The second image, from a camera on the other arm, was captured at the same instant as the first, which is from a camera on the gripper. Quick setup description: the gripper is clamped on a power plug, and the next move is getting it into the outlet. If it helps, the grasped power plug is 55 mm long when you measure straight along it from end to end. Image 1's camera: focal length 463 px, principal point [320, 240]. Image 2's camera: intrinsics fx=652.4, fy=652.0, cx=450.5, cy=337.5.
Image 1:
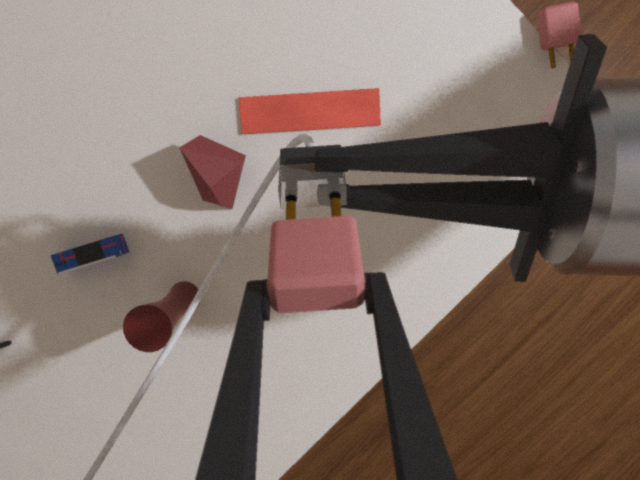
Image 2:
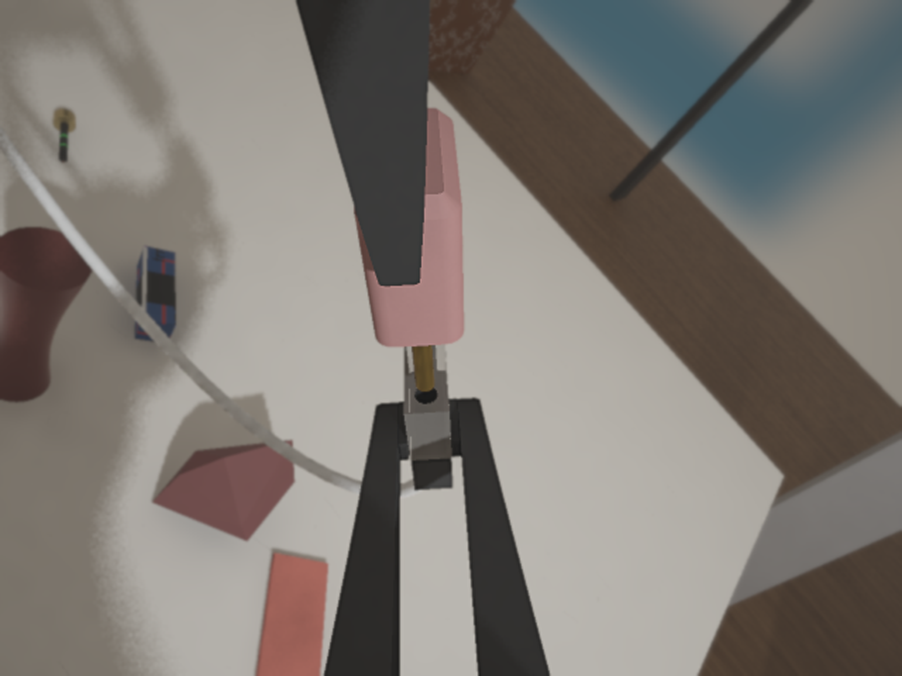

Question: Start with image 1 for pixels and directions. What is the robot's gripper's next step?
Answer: It's lined up and straight, so push it straight in.
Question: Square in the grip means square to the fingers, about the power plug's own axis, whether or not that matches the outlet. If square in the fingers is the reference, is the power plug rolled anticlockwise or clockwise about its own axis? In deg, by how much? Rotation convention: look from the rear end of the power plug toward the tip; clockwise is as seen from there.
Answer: 0°
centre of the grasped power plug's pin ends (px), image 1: [313, 202]
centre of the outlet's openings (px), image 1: [312, 197]
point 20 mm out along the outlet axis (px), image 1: [314, 227]
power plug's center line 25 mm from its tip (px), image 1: [314, 241]
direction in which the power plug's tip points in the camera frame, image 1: [-0.04, -0.66, 0.75]
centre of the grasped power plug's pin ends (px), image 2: [424, 353]
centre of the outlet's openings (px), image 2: [425, 362]
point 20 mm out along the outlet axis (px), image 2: [419, 304]
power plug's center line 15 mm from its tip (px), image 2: [420, 309]
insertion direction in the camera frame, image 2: [0.03, 0.67, 0.74]
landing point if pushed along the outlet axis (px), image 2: [425, 362]
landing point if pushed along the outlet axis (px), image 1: [312, 197]
